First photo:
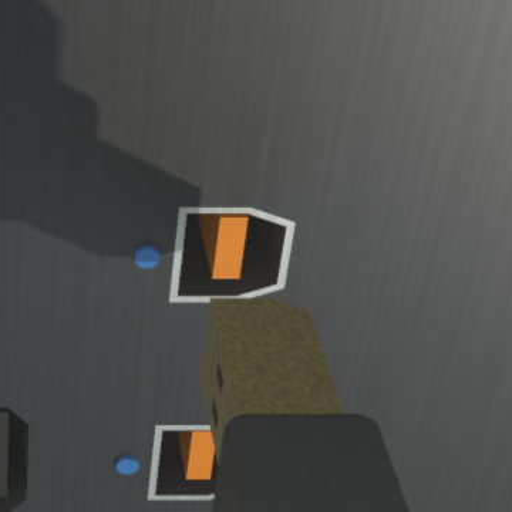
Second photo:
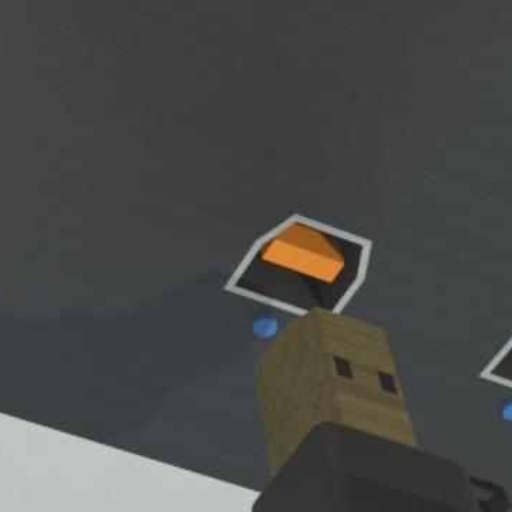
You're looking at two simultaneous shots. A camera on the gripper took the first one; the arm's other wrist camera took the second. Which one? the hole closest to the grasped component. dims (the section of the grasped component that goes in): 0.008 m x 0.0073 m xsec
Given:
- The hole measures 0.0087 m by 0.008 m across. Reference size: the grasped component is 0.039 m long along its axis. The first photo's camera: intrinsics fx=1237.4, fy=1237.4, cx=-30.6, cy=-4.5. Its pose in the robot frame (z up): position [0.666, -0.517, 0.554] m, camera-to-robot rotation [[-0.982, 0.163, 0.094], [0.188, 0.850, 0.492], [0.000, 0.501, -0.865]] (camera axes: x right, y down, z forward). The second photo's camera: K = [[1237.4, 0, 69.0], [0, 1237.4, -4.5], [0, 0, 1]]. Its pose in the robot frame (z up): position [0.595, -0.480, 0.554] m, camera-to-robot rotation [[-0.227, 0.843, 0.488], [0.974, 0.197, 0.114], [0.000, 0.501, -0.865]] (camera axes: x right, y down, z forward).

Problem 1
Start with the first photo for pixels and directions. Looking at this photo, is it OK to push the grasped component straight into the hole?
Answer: Yes. It's lined up and straight, so guide it straight in.
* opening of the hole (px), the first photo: [231, 255]
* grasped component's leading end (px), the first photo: [253, 335]
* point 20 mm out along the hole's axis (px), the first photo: [287, 462]
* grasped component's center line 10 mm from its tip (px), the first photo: [283, 446]
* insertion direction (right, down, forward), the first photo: [0.00, -0.50, 0.87]
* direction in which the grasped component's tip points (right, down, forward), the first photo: [0.00, -0.50, 0.87]
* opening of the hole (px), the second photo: [304, 267]
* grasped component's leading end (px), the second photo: [324, 348]
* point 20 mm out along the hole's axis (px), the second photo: [354, 475]
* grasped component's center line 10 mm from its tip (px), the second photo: [350, 459]
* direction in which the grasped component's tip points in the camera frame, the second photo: [0.00, -0.50, 0.87]
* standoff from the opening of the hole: 8.7 mm
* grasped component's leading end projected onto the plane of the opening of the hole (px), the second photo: [305, 267]
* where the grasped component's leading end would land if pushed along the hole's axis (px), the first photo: [232, 255]
